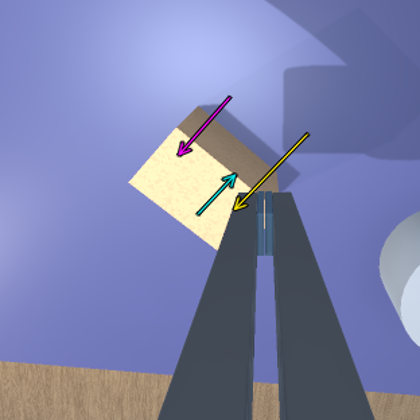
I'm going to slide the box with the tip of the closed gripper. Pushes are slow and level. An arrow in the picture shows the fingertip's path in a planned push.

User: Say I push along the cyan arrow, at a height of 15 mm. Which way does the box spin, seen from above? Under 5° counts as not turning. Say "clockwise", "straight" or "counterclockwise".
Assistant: counterclockwise
